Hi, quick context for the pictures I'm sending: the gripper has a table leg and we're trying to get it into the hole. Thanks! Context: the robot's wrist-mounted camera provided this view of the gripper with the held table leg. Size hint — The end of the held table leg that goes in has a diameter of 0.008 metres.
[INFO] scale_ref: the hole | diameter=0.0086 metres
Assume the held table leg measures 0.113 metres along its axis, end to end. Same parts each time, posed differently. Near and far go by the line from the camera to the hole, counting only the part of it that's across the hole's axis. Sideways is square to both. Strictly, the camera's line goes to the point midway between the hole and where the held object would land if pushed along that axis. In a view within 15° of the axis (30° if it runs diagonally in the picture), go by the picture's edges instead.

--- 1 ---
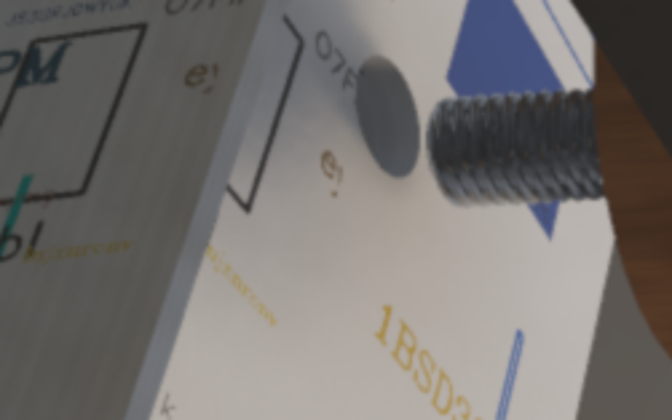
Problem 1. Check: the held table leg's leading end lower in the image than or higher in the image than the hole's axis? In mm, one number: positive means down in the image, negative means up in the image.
3.0

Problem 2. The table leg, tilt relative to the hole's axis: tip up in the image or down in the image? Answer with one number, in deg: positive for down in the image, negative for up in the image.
-3

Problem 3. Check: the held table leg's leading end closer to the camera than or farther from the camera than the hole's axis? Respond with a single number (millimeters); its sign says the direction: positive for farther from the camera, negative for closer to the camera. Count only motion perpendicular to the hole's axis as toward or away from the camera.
2.4
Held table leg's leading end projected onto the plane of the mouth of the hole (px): (414, 158)

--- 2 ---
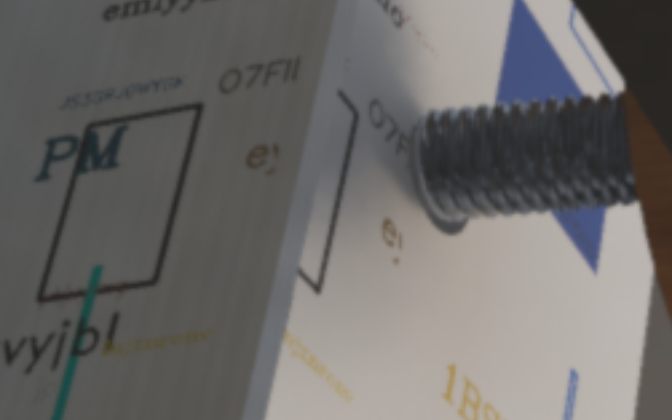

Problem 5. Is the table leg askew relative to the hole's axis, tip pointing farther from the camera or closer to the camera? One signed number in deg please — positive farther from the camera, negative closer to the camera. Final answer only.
-6

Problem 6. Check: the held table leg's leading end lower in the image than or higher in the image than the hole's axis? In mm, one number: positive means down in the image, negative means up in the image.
-0.7

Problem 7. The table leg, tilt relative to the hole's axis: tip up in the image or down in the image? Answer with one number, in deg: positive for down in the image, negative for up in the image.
-4

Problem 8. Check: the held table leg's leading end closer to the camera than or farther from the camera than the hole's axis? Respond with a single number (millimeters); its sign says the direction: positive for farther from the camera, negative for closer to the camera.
-1.8
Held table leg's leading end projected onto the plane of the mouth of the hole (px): (426, 167)

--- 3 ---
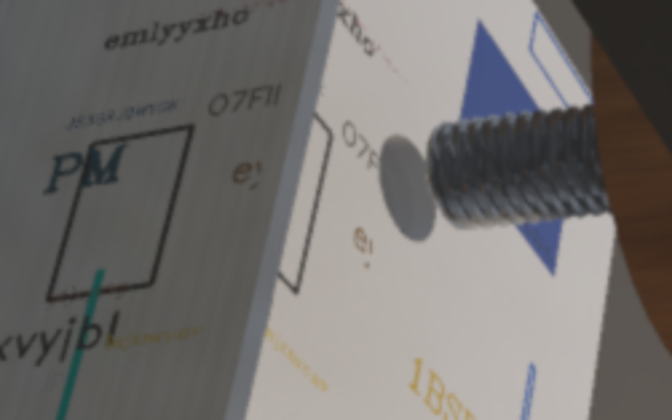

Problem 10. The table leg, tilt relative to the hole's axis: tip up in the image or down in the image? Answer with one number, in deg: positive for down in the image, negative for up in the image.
-2

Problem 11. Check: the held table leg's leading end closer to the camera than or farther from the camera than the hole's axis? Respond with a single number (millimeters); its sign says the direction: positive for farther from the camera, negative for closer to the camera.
-11.7
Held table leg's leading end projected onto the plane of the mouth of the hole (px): (331, 196)

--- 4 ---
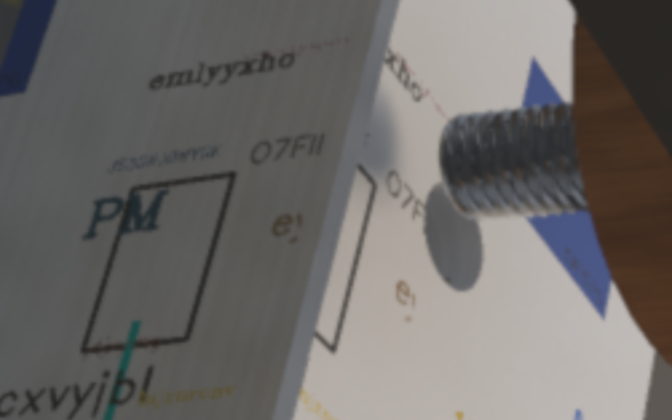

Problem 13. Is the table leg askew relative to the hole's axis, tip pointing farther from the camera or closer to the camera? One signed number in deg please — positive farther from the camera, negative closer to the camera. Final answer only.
4

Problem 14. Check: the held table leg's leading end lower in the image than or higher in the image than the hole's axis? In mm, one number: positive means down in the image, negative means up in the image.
-4.9

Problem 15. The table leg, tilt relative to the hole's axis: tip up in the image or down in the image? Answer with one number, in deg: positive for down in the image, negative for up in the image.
-2

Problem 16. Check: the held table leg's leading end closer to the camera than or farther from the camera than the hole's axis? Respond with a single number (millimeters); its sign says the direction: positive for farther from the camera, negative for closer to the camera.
-4.1
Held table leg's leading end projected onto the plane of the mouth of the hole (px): (413, 176)

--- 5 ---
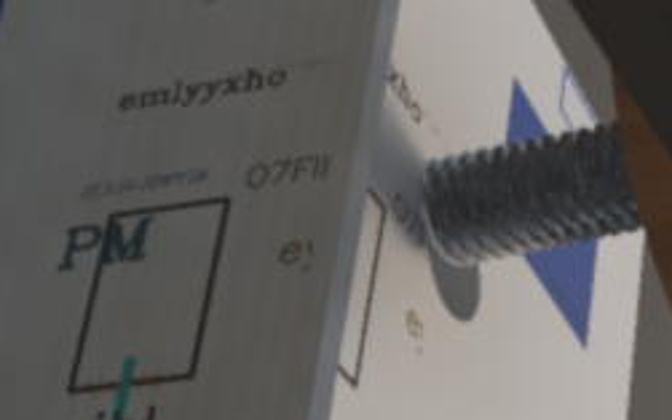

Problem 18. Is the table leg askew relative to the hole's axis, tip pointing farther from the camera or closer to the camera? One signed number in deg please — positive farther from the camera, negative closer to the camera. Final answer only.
-2

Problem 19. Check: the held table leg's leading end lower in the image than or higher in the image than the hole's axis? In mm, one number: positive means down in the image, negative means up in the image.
-3.7

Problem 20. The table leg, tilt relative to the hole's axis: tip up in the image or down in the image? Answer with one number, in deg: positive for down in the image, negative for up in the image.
3

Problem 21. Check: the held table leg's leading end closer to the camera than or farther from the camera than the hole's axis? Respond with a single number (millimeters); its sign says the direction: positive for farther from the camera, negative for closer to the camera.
-3.2
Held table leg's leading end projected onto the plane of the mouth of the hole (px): (426, 216)

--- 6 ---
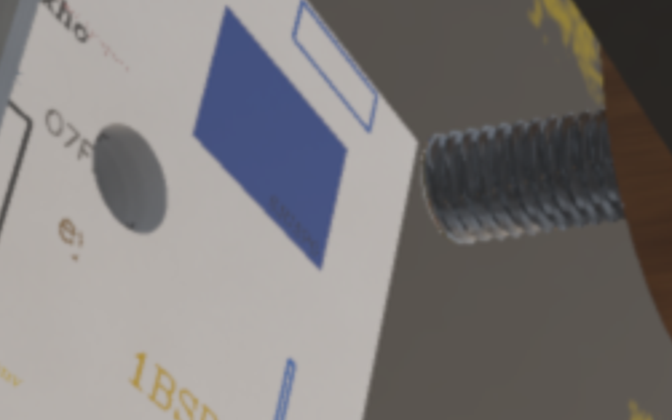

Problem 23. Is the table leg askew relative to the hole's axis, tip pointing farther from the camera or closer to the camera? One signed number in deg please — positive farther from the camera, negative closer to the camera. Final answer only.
-3

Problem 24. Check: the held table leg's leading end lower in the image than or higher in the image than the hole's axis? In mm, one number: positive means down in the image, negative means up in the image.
4.6

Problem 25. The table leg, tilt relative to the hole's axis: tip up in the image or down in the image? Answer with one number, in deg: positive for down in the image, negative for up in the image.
-1

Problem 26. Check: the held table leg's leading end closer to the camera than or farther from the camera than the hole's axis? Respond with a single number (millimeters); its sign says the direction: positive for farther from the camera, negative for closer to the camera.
-5.0
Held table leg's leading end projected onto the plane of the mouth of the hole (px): (108, 245)

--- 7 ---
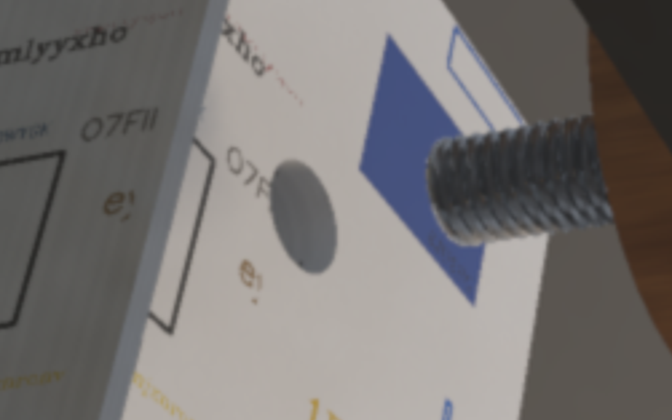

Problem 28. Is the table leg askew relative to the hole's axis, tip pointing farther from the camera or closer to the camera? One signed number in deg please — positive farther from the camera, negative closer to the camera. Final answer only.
0

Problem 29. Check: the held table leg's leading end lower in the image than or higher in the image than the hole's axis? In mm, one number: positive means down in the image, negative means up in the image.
0.0

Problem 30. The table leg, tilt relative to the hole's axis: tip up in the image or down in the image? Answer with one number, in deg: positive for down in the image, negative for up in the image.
0

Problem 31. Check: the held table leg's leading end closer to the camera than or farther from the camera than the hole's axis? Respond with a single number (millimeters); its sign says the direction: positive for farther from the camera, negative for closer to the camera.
0.0
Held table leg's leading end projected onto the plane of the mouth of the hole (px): (304, 217)

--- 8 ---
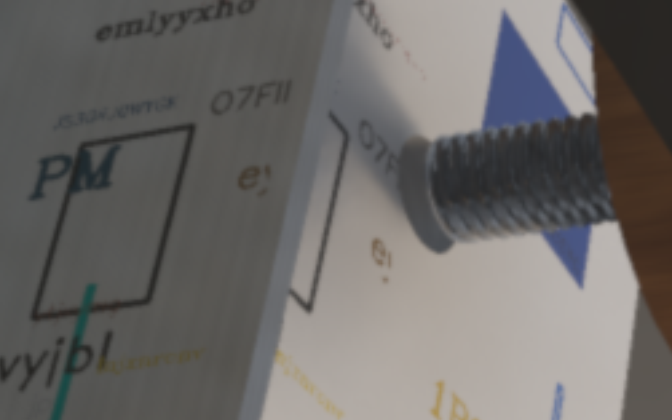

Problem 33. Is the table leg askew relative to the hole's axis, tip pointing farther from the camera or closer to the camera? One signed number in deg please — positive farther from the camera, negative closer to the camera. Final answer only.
0

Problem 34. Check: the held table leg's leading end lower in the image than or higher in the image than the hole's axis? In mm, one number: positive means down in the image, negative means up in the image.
-0.1

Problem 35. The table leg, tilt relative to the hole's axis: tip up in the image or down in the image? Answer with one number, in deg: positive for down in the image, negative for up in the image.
0

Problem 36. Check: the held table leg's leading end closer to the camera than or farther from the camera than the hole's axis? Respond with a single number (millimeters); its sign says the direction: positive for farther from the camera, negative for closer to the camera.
-0.1
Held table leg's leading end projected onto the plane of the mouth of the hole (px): (428, 194)
